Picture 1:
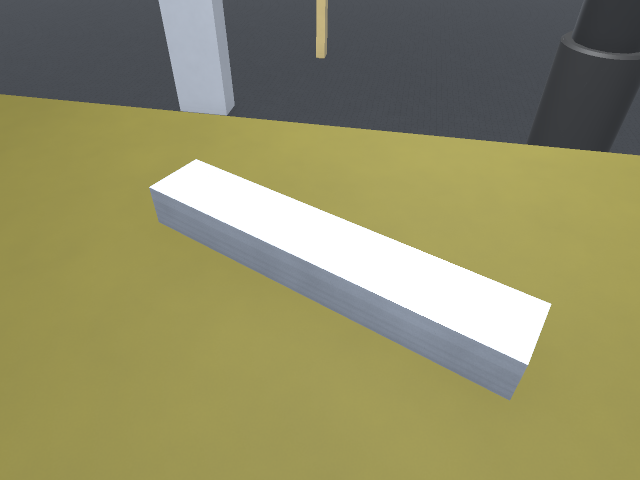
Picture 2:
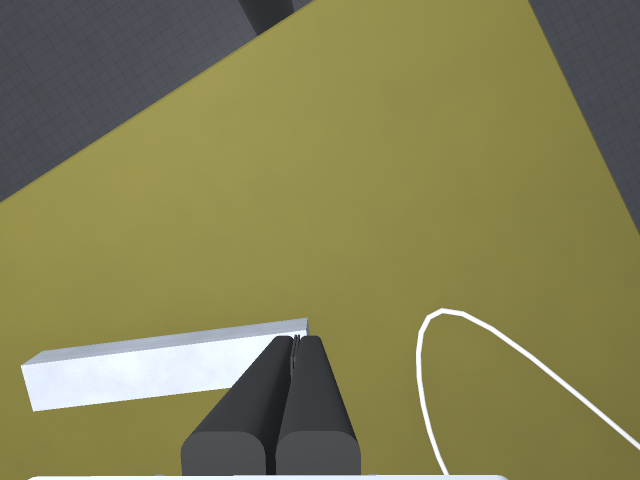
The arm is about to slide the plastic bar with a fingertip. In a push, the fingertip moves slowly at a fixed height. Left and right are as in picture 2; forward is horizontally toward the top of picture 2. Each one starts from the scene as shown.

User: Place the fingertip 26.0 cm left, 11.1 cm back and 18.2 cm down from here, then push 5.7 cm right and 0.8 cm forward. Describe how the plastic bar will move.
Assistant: It slides along with almost no turn.

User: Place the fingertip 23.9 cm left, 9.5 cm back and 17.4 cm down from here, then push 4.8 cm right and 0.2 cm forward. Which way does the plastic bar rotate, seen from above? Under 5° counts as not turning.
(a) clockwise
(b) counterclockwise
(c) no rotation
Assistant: c

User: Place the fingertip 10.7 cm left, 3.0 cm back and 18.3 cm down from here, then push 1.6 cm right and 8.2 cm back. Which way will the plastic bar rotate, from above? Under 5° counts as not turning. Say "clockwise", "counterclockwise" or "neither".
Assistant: clockwise

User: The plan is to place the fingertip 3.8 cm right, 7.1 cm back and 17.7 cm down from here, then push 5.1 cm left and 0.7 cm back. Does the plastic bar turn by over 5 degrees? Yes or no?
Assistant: No
